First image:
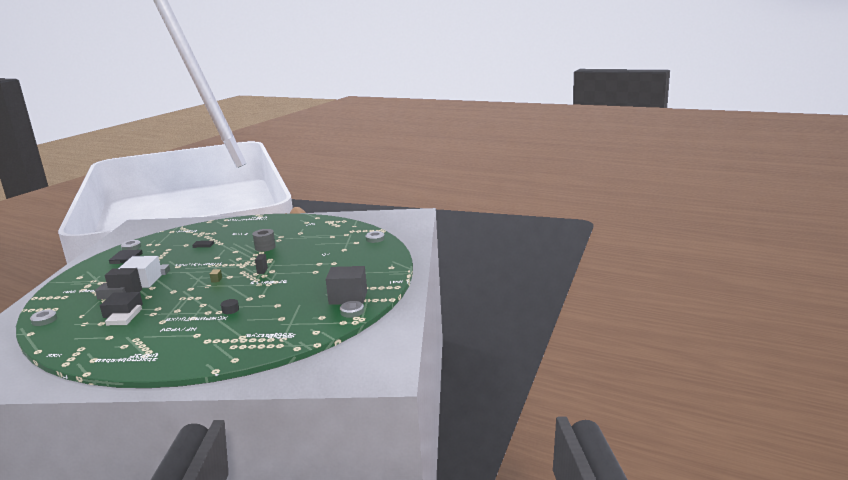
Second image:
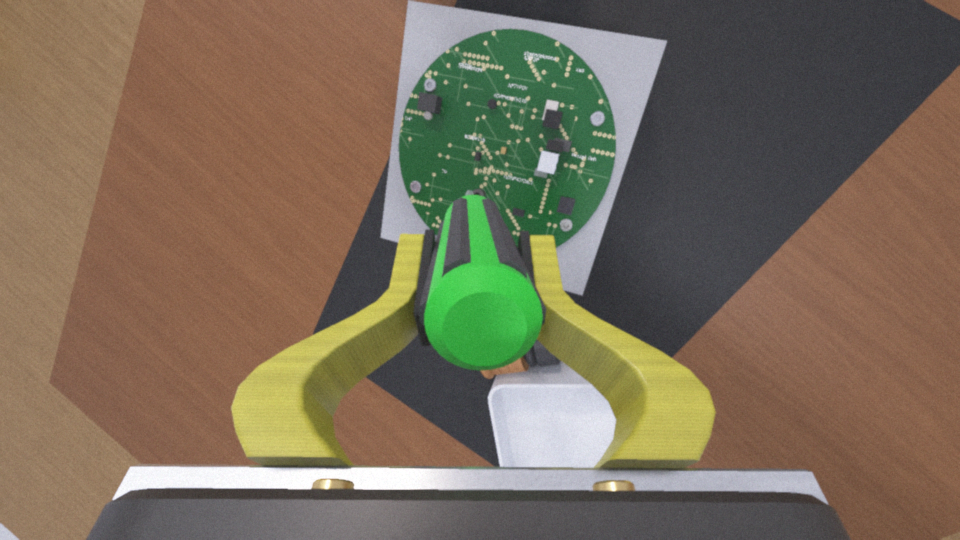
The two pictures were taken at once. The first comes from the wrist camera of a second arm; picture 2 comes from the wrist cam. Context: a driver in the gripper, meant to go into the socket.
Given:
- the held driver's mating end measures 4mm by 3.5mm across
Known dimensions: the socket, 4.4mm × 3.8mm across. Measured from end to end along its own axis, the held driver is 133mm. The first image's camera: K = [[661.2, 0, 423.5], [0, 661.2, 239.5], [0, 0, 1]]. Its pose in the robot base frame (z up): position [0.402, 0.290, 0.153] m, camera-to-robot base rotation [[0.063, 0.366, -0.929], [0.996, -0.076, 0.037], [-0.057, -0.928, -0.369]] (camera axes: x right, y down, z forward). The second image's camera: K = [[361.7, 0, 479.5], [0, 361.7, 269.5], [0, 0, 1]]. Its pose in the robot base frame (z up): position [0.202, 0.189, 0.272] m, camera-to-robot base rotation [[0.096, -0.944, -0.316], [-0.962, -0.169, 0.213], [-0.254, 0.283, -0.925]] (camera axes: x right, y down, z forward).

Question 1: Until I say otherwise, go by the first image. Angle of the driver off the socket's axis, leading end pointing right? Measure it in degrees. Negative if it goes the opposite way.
17

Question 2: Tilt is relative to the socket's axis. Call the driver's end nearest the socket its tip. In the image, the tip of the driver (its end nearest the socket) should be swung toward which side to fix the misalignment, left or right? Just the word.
left

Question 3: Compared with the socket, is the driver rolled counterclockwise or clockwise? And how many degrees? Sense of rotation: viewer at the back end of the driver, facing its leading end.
Can't tell exactly from this view: somewhere between 27 degrees clockwise and 6 degrees counterclockwise. I'd look again from closer, or from another side.

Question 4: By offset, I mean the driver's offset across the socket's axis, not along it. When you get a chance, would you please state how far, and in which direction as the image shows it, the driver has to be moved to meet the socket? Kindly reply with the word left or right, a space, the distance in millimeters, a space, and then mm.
right 3.6 mm

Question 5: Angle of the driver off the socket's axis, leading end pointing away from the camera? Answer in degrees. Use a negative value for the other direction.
-6

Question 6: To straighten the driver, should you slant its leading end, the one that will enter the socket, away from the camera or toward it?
away

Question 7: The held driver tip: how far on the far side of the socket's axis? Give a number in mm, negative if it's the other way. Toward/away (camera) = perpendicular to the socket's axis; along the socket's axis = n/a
-3.1

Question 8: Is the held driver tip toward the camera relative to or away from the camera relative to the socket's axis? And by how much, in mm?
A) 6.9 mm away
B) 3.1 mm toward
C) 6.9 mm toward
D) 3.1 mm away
B
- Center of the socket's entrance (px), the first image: (263, 232)
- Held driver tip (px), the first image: (241, 165)
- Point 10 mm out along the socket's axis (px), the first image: (258, 206)
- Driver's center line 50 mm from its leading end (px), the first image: (170, 20)
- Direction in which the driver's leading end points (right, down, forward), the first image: [0.36, 0.87, 0.33]
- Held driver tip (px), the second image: (469, 193)
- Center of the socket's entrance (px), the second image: (477, 195)
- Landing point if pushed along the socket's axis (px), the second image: (482, 189)
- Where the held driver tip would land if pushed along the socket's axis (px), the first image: (253, 237)

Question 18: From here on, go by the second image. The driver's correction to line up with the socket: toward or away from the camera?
Away

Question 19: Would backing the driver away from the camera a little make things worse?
No
